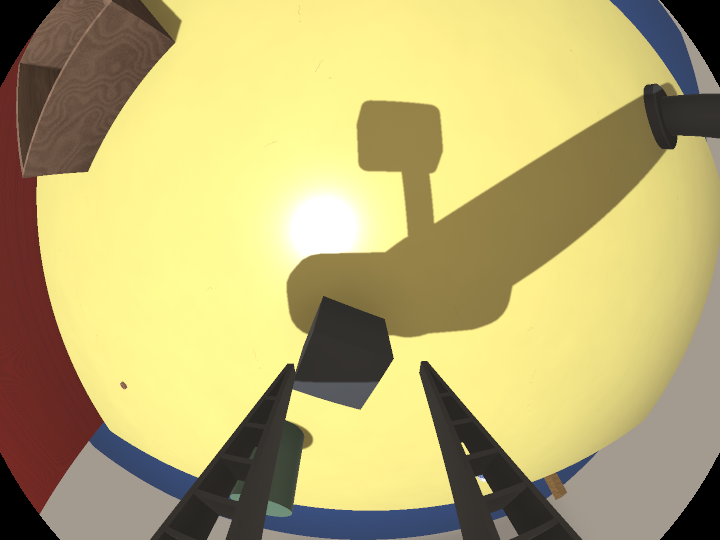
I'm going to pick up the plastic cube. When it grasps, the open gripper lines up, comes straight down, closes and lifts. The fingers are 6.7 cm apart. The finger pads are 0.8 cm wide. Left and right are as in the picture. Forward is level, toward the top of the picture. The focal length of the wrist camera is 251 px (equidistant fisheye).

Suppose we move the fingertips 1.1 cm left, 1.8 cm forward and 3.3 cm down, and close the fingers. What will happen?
It slips out as the fingers close.

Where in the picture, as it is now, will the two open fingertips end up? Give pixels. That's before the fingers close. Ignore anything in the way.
(284, 312) and (393, 311)
